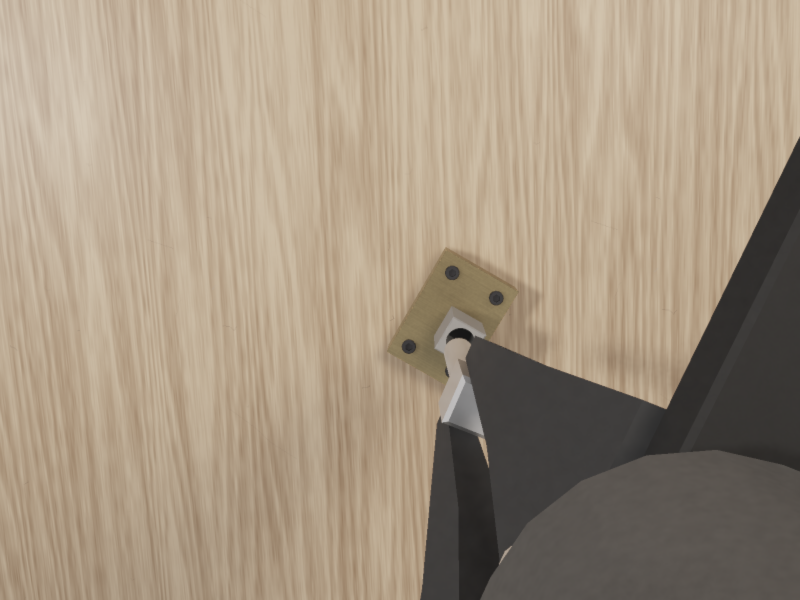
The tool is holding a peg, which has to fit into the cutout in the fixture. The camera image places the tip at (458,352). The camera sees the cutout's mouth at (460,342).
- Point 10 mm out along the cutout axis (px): (461,349)

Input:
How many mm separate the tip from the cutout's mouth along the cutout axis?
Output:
Hard to tell from nearly end-on: about 17 to 42 mm. A look from the side would settle it.
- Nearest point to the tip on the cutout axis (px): (464,364)
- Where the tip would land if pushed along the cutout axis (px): (455,331)
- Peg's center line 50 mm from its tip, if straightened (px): (466,405)

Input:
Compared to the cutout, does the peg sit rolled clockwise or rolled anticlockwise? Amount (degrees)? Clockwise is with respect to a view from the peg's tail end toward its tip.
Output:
Anticlockwise, 8°

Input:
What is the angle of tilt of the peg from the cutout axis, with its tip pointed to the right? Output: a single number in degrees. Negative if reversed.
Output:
-2

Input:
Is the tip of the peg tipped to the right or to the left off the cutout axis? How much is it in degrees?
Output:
Left, 2°

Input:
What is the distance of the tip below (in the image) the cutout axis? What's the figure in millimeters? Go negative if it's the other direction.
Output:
-3

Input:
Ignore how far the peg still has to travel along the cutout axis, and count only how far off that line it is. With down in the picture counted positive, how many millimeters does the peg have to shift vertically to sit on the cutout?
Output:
3 mm
